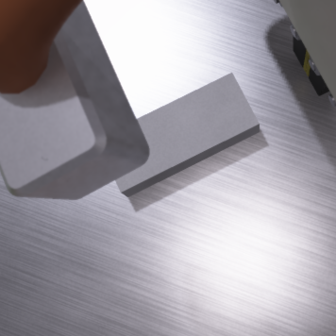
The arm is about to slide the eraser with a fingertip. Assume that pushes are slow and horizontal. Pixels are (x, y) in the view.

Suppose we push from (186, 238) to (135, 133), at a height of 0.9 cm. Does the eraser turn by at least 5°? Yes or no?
Yes
